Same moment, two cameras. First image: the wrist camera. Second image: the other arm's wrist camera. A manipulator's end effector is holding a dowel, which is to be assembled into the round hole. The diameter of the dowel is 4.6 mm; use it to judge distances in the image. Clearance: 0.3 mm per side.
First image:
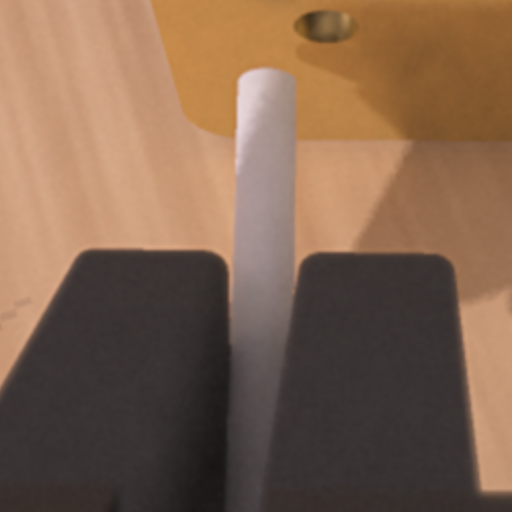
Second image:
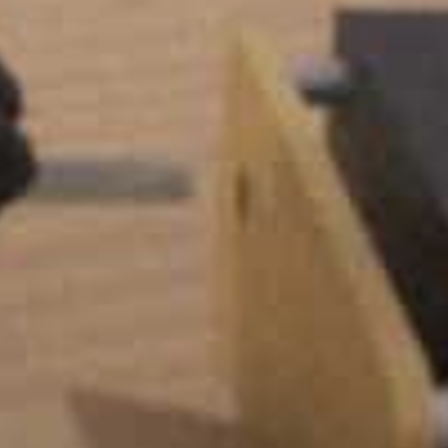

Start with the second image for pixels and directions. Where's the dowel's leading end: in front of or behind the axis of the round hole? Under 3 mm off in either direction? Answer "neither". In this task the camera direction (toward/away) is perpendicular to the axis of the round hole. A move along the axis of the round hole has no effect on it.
Behind
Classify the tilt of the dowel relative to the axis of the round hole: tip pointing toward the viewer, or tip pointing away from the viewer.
Away
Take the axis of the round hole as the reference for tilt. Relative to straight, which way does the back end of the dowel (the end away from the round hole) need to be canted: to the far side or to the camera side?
Far side
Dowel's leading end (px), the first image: [267, 82]
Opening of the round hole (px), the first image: [325, 27]
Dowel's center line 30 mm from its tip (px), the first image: [259, 461]
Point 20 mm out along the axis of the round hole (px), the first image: [320, 259]
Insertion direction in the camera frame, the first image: [0.01, -0.90, 0.44]
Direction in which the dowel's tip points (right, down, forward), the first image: [-0.02, -0.89, 0.46]
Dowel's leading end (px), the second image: [188, 182]
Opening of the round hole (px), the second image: [242, 194]
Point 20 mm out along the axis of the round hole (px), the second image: [45, 193]
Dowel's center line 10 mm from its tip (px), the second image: [91, 181]
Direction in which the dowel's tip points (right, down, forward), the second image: [0.99, 0.02, 0.11]
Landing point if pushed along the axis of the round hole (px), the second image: [234, 182]
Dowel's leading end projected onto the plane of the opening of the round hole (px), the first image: [269, 31]
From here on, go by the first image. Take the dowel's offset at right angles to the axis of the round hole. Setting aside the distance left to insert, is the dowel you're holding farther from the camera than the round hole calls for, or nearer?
Farther
